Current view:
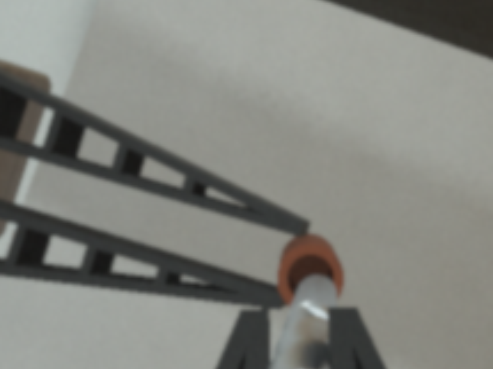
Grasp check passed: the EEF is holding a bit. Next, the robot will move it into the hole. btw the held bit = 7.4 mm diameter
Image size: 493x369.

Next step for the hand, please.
Swing the bit's back end 2.4° right, pivoting on its leading end. Move the bit 0.10 cm left and 0.24 cm up in the image. Then push it straight in.

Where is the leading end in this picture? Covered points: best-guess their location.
(316,296)

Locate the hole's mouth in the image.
(310,278)

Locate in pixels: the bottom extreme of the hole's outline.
(310,303)

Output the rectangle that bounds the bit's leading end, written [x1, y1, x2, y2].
[300, 279, 333, 313]

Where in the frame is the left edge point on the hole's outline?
(287,278)

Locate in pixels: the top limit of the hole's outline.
(310,254)

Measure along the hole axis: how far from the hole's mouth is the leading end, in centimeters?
Hard to tell from nearly end-on: about 0.00 to 1.80 cm. A look from the side would help.

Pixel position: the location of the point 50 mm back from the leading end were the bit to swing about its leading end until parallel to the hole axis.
(325,343)

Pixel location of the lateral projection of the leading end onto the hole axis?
(311,282)

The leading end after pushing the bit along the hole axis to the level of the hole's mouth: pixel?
(316,291)
